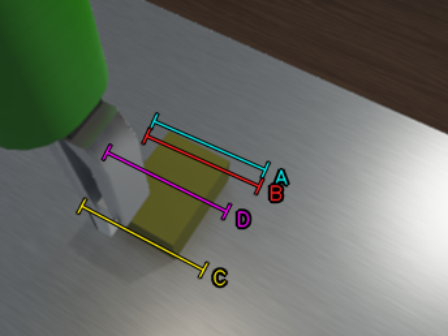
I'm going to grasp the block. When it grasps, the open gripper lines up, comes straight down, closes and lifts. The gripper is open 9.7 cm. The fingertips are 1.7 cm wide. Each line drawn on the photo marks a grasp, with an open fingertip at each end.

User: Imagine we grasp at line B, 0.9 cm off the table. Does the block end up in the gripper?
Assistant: Yes.
